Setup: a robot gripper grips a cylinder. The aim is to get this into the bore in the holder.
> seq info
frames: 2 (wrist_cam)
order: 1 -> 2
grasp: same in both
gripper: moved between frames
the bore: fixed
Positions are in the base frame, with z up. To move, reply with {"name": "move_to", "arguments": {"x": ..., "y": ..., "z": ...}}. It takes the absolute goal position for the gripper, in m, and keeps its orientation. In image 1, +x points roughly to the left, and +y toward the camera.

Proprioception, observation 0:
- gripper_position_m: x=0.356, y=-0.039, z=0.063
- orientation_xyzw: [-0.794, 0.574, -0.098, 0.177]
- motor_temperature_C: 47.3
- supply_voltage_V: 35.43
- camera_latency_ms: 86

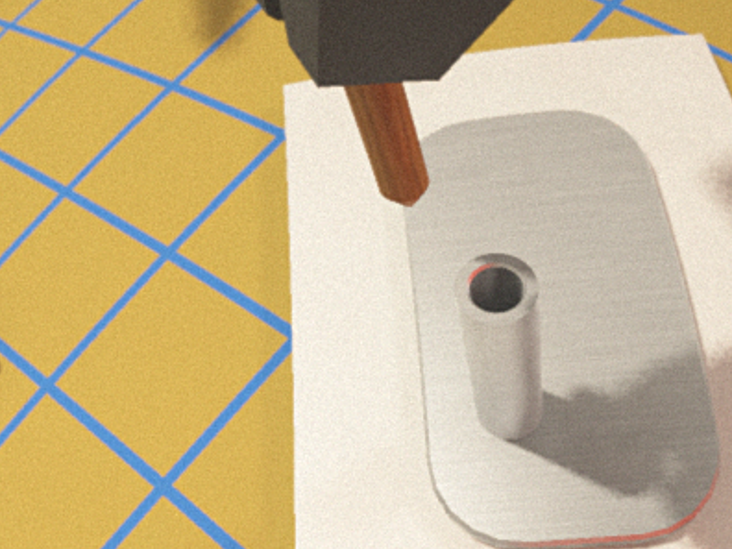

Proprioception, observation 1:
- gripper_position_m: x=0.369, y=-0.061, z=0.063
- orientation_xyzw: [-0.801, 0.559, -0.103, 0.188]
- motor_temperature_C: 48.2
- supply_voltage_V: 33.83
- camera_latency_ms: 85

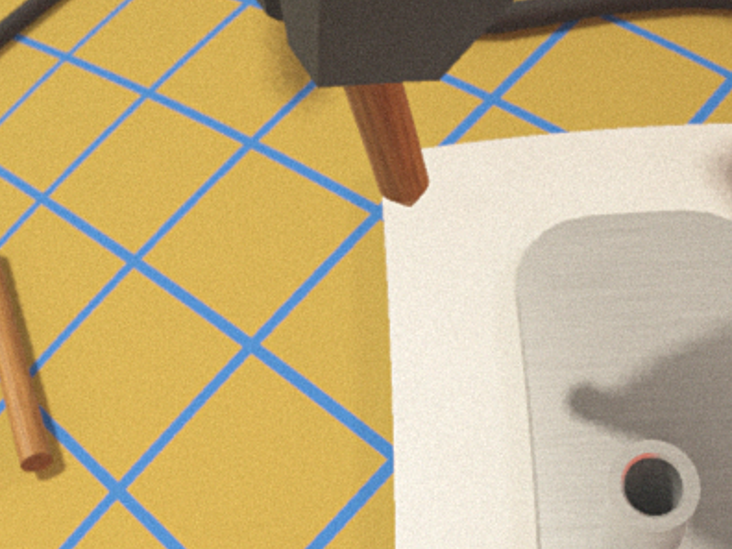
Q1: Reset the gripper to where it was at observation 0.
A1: {"name": "move_to", "arguments": {"x": 0.356, "y": -0.039, "z": 0.063}}
